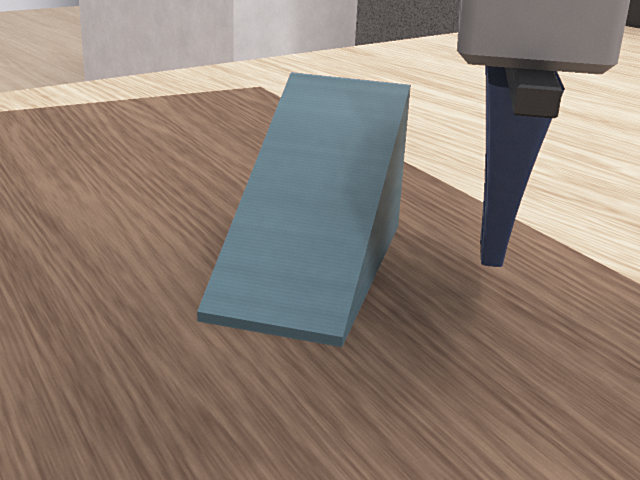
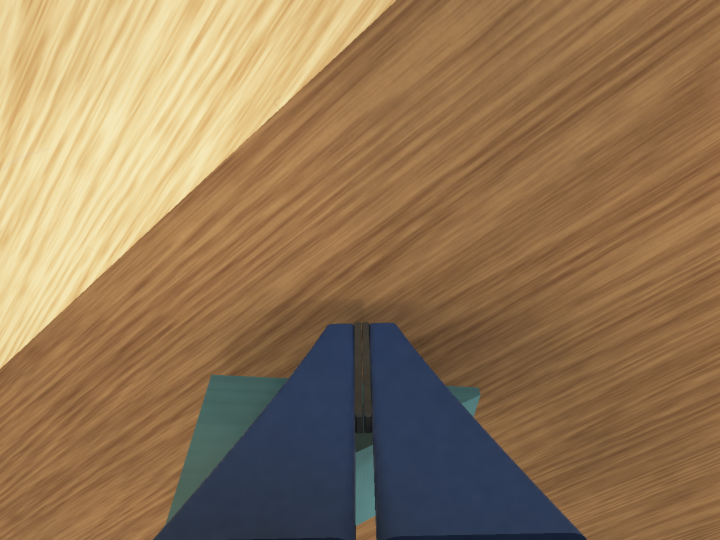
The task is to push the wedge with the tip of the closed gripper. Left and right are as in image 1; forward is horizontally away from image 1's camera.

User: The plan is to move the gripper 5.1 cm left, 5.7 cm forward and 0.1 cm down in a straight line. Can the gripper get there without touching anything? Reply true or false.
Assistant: false
